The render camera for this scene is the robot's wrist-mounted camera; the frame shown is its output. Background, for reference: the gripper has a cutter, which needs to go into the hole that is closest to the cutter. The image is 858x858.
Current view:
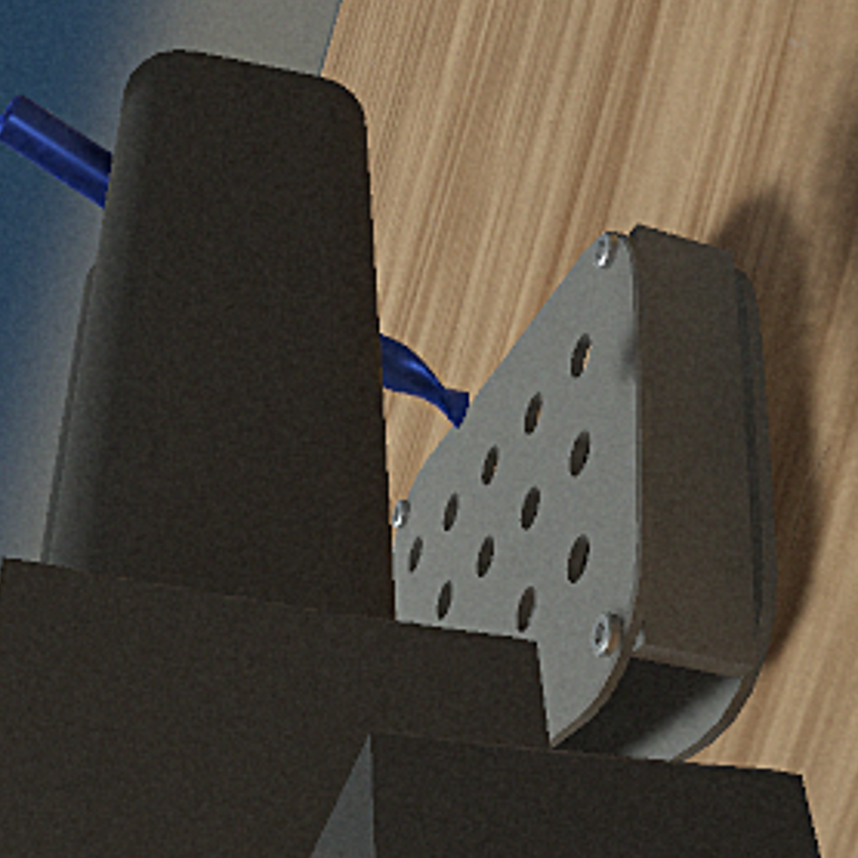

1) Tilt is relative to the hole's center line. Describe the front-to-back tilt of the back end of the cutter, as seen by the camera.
Leaning toward the camera
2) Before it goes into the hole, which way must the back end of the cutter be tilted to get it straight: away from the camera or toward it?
The back end must be tilted 7° away from the camera.
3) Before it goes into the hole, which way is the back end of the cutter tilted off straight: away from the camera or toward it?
The back end is tilted 7° toward the camera.
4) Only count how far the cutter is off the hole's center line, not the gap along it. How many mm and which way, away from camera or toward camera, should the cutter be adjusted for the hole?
1.8 mm away from the camera.
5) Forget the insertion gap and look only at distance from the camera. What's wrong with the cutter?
Too close to the camera.
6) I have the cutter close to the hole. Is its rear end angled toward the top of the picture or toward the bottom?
Top
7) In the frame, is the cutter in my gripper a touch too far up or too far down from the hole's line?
up
